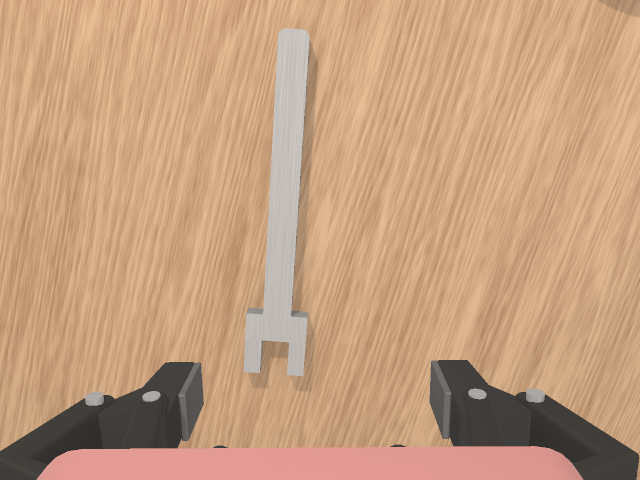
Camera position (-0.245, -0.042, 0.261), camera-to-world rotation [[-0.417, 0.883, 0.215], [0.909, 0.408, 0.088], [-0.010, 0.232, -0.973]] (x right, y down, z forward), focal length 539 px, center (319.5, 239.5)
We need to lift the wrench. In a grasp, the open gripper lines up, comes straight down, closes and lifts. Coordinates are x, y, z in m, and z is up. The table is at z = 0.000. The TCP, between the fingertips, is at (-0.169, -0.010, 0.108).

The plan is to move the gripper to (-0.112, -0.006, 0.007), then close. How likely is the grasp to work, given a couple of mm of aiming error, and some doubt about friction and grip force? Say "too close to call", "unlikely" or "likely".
too close to call

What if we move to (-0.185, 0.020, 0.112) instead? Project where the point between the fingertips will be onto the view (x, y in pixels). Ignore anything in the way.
(429, 382)

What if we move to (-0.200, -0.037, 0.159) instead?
(257, 326)

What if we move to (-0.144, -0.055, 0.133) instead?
(123, 441)

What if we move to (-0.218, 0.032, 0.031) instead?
(451, 240)
